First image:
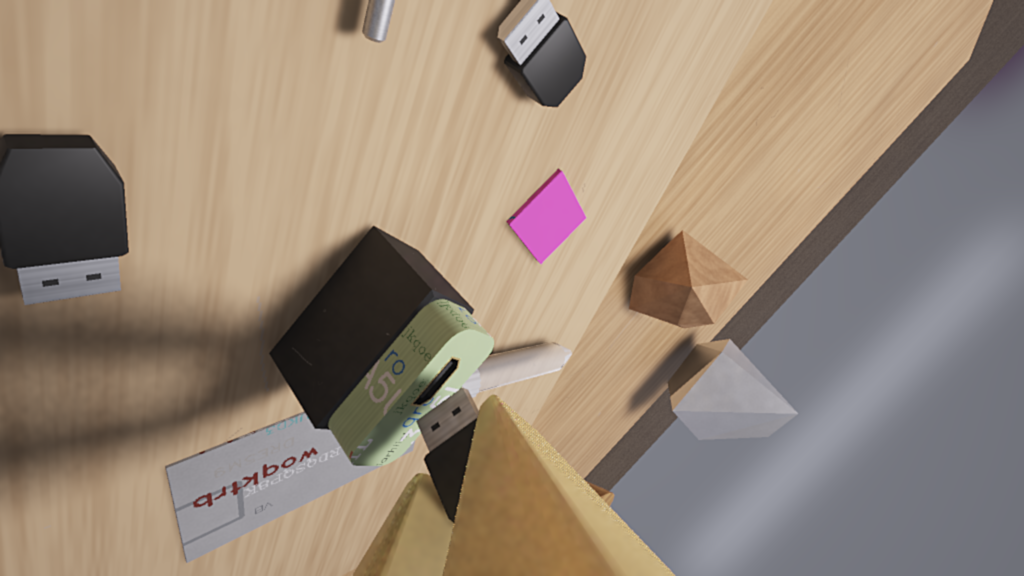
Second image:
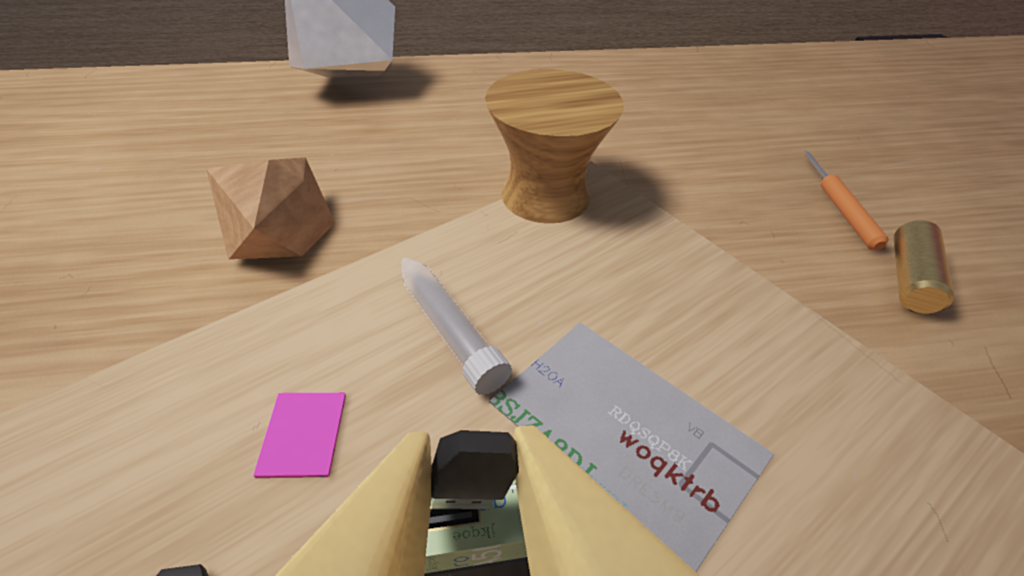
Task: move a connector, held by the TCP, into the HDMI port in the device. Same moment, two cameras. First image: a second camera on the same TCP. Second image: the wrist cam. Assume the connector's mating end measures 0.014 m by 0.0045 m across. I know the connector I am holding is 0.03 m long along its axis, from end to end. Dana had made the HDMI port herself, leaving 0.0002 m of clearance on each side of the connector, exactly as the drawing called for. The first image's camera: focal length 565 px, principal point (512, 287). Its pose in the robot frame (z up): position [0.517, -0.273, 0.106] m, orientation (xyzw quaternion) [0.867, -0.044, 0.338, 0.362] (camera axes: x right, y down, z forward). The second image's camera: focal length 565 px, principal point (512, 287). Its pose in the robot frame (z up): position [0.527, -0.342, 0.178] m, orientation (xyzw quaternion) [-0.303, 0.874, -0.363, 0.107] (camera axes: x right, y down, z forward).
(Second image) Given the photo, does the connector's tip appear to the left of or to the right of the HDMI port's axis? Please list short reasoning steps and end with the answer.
Tip at (460, 499), HDMI port at (448, 516)
Gap along the axis ≈ 4.2 mm
Pushed straight in, it lands at (461, 507)
Its miss has a component of 13.0 px to the right
Scale that way ≈ 4.13 px/mm
Offset = 13.0 / 4.13 = 3.1 mm
Final answer: right

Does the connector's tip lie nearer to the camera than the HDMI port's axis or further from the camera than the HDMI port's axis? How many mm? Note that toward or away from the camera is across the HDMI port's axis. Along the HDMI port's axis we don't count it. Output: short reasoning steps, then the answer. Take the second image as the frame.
The second image: tip at (460, 499), HDMI port at (448, 516)
The first image: tip at (443, 405), HDMI port at (438, 382)
Let g be the gap along the axis, d the offset away from the second image's camera, and s the offset to the right in the second image
s ≈ 3.1 mm
In the second image it looks 3.2 mm out along the axis: 0.39 g + 0.92 d - 0.03 s = 3.2
In the first image it looks 5.0 mm out along the axis: 0.88 g + 0.45 d + 0.17 s = 5.0
Solving: g = 4.2 mm, d = 1.8 mm
Final answer: further, 1.8 mm

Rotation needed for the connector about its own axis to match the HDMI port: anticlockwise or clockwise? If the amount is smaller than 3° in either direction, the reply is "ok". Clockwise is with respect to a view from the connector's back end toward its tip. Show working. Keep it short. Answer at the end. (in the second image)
Across its tip, its midline runs from (431, 499) to (488, 500)
Matched to the HDMI port, that would run from (431, 501) to (488, 498)
So it's rolled about 5° clockwise
Final answer: anticlockwise

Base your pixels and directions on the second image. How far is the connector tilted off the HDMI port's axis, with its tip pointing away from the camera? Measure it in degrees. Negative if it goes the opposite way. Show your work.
Tip at (460, 499)
20 mm back along its center line: (476, 462)
If it were straight, that would be at (457, 459)
The difference has a component of 4.7 px nearer to the camera
At about 4.29 px/mm, that's 4.7 / 4.29 = 1.1 mm
Its back end leans asin(1.1 / 20) = 3° that way, so its tip points further from the camera
Final answer: 3

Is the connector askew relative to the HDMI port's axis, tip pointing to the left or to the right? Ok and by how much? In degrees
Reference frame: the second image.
left, 11°

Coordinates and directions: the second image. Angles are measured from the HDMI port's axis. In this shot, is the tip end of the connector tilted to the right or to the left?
It's tilted to the left.
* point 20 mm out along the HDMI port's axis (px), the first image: (488, 445)
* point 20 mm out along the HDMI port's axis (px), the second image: (444, 478)
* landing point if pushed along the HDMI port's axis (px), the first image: (433, 392)

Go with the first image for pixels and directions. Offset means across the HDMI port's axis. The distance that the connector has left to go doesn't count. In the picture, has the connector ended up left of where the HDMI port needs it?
Yes

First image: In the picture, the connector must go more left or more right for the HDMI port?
More right

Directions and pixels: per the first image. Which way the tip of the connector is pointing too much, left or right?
It points too much to the right.

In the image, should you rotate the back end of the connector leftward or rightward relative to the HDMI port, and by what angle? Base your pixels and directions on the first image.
Rightward, 12°
